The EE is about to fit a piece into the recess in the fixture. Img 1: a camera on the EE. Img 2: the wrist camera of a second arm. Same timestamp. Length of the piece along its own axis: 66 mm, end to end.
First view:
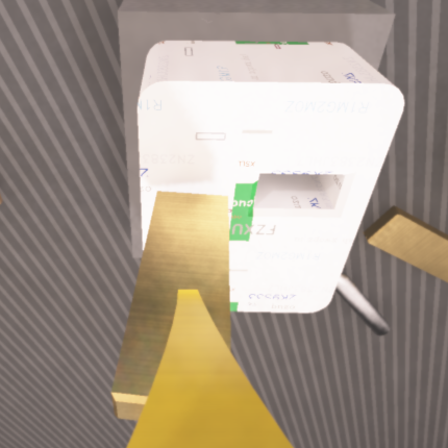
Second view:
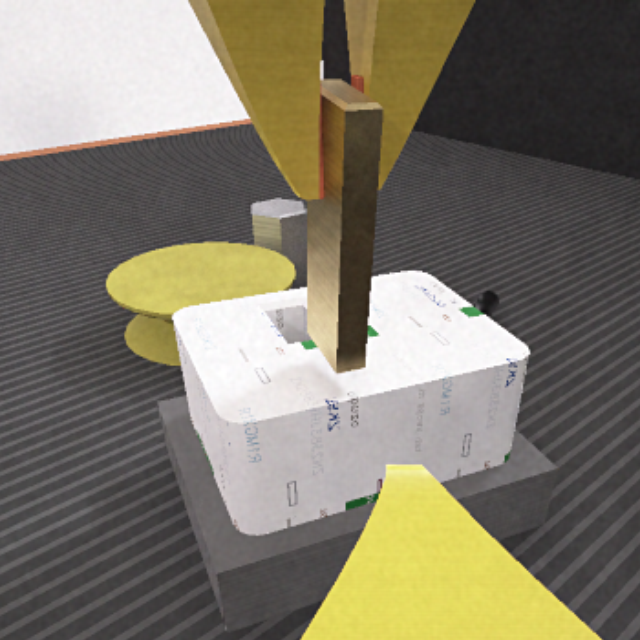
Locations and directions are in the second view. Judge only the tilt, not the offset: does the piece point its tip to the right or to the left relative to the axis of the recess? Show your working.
Tip at (335, 352)
50 mm back along its center line: (341, 167)
If it were straight, that would be at (332, 161)
The difference has a component of 8.1 px to the right
At about 4.35 px/mm, that's 8.1 / 4.35 = 1.9 mm
Its tail end leans asin(1.9 / 50) = 2° that way, so its tip points to the left
Final answer: Left
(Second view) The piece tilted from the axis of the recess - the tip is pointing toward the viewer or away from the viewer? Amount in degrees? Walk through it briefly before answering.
If it were straight, the piece would be seen about 61° from end-on
It's seen about 57° from end-on
Its tail end leans 61 - 57 = 4° toward the viewer, so its tip points away from the viewer
Final answer: Away, 4°
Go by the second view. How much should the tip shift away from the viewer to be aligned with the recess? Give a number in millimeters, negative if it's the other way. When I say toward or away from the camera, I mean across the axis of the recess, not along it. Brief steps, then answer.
The second view: tip at (335, 352), recess at (296, 318)
The first view: tip at (192, 202), recess at (299, 195)
Let g be the gap along the axis, d the offset away from the second view's camera, and s the offset to the right in the second view
s ≈ 11.2 mm
In the second view it looks -9.6 mm out along the axis: 0.9 g + 0.43 d - 0.01 s = -9.6
In the first view it looks -30.2 mm across the axis (right is positive): 0.67 d - 0.74 s = -30.2
Solving: g = 5.1 mm, d = -32.7 mm
Final answer: 32.7
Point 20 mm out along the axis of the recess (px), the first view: (316, 236)
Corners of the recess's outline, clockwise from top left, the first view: (260, 176), (347, 177), (336, 213), (254, 211)
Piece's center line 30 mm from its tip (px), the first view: (184, 273)
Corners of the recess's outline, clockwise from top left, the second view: (263, 305), (302, 299), (332, 332), (289, 340)
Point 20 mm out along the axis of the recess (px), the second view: (293, 258)
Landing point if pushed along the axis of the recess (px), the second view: (335, 368)
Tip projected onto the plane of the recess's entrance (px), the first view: (191, 192)
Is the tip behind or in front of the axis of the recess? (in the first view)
In front
